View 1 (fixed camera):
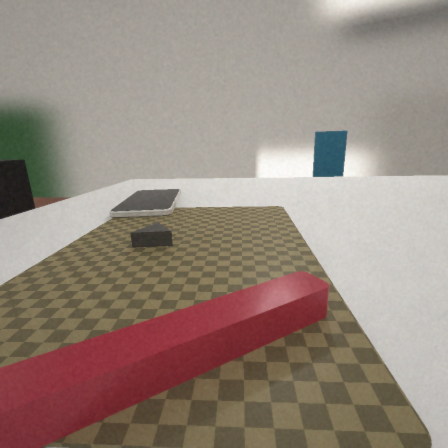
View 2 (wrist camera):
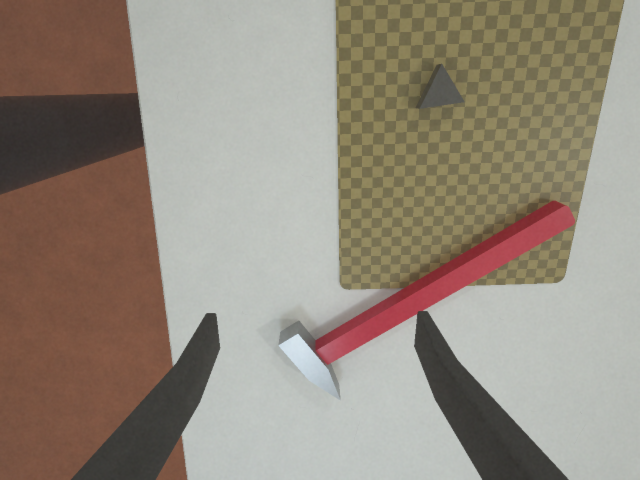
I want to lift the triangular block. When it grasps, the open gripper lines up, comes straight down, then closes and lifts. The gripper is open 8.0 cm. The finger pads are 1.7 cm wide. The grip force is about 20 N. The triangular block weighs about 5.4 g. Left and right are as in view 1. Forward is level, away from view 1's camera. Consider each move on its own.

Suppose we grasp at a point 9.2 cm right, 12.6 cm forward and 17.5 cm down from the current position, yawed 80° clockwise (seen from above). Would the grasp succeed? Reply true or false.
false

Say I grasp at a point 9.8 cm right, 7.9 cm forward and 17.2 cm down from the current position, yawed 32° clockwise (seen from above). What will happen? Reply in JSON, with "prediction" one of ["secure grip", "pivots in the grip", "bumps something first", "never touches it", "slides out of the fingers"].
{"prediction": "secure grip"}

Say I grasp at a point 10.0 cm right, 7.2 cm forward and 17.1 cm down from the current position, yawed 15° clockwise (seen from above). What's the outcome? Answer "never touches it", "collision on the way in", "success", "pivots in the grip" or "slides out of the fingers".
success
